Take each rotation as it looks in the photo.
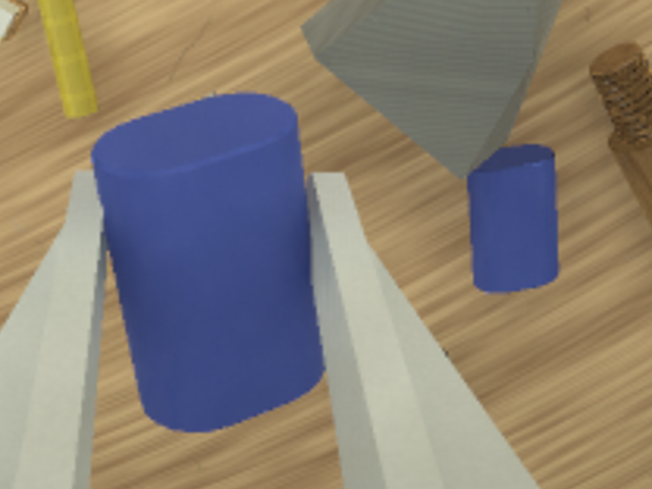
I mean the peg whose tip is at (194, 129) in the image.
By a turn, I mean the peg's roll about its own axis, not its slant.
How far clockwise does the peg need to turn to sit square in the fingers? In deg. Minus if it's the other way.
22
